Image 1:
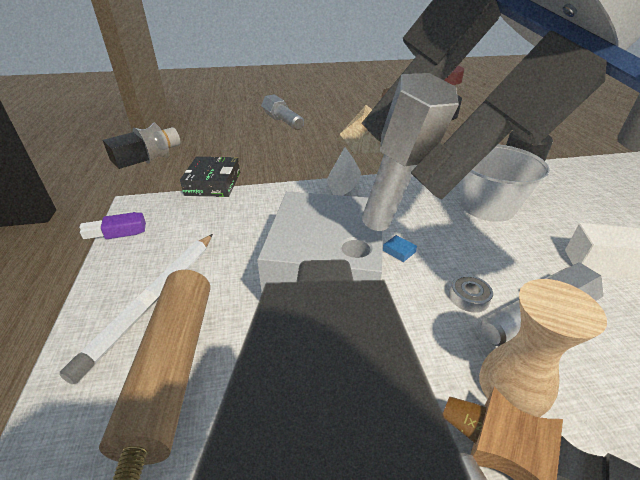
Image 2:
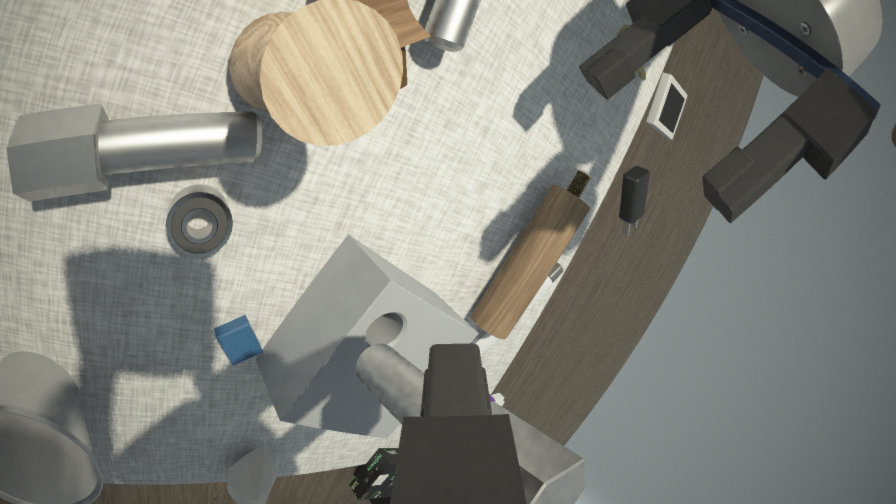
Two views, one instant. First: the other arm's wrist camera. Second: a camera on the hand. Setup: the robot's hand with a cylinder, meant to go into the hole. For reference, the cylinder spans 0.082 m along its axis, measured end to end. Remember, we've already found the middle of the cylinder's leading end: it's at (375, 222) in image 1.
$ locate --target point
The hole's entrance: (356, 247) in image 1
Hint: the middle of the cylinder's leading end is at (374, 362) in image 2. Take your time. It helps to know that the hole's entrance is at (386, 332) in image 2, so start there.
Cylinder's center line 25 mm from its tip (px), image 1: (388, 190)
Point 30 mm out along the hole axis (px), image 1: (359, 202)
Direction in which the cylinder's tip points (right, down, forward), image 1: [-0.15, 0.62, 0.77]
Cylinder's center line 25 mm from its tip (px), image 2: (411, 396)
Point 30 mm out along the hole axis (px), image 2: (428, 383)
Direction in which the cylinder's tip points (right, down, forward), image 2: [-0.59, -0.20, 0.78]
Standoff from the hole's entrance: 13.4 mm
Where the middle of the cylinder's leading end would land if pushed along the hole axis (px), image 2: (358, 339)
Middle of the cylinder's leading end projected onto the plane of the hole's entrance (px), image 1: (373, 240)
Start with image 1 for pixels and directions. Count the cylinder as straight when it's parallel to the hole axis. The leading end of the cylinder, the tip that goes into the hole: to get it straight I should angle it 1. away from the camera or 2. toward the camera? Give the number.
2
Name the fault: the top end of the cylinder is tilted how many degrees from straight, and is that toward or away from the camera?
12 degrees toward the camera
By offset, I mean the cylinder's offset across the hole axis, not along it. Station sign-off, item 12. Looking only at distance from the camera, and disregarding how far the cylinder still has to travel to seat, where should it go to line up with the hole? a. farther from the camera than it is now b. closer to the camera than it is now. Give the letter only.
b
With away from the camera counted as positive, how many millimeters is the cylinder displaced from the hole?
7.6 mm
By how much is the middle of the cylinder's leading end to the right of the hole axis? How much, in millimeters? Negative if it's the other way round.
9.5
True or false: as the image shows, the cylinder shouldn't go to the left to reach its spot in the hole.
False
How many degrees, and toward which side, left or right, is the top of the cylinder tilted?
10 degrees, right
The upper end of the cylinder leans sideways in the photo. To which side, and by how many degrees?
Right, 10°
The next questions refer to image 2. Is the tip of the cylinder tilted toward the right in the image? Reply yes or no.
no
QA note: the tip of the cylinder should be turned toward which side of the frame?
Right
